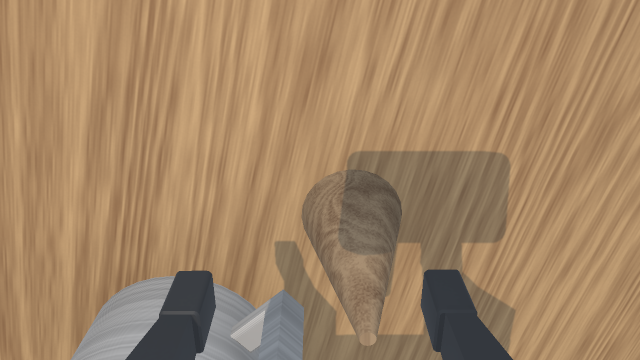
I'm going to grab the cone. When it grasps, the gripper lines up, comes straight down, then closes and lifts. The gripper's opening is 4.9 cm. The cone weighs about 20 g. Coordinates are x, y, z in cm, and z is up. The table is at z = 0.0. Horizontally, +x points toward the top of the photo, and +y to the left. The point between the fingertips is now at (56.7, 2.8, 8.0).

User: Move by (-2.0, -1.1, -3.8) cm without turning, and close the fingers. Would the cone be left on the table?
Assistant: No.
